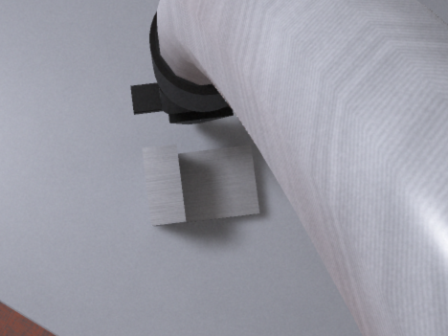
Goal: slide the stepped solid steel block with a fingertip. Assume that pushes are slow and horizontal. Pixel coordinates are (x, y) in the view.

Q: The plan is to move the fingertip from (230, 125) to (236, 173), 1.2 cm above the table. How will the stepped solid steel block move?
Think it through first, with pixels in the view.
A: In the view, it goes mostly down.
The center of mass is at (184, 186).
The push's line passes right of the center of mass.
Pushing down, right of the center of mass, turns it clockwise.
Answer: It slides, and turns clockwise by about 20° (seen from above).
